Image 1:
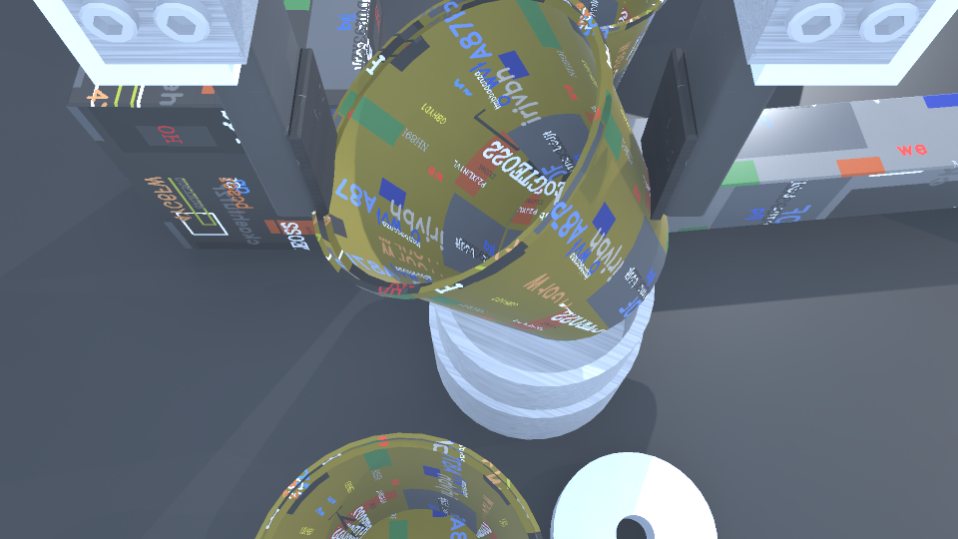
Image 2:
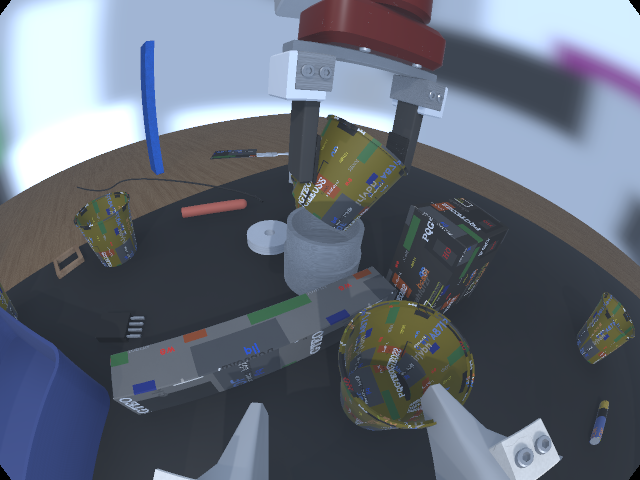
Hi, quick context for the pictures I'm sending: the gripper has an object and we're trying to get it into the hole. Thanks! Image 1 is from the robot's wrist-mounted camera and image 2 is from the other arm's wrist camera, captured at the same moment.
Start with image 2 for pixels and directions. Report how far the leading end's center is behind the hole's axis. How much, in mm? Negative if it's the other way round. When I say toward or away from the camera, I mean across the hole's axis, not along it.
-4.6
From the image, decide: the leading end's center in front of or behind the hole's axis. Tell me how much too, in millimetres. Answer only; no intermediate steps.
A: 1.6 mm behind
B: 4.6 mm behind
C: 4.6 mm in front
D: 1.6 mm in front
C
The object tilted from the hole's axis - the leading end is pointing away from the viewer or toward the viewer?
toward
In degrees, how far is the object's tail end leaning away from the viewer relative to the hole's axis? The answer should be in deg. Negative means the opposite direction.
+16
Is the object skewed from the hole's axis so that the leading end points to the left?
yes
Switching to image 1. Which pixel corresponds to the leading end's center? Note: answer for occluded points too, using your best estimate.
(575, 249)
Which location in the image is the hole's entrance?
(542, 277)
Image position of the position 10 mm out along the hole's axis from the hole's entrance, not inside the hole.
(546, 259)
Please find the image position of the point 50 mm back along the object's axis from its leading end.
(446, 132)
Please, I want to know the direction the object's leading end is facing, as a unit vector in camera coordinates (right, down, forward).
[0.54, 0.38, 0.75]
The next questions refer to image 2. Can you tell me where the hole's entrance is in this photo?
(325, 222)
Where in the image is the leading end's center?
(319, 210)
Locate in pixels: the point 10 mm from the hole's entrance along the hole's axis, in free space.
(327, 209)
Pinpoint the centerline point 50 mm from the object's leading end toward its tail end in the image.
(367, 145)
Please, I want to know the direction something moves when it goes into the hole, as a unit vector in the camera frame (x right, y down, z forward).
[-0.09, 0.80, 0.59]
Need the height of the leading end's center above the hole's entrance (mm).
11.5 mm
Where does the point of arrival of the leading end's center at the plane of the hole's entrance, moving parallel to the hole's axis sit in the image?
(318, 225)
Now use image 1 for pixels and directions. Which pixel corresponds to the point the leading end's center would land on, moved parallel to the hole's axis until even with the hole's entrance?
(569, 271)
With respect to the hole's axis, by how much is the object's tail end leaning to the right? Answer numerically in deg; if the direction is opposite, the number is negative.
-32
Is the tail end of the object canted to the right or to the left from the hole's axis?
left
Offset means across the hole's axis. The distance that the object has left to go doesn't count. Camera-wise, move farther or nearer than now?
Nearer
